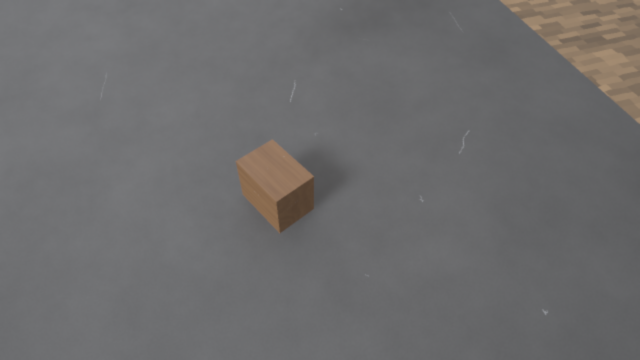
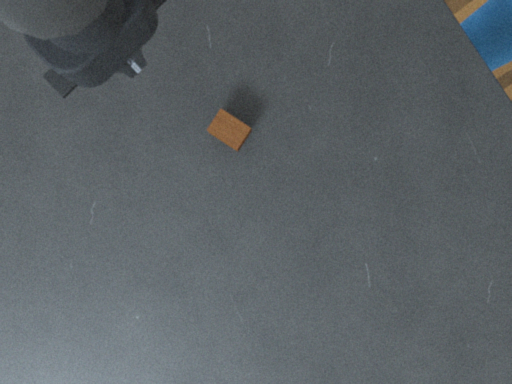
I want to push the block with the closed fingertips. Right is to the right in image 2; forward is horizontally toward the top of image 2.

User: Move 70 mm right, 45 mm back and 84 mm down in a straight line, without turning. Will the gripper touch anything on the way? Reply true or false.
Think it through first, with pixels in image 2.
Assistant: Path of the gripper's tip: (134, 66) to (222, 130)
Height above the table: 101 mm to 17 mm
After 102 mm, a finger hits the block at (211, 121).
Answer: true
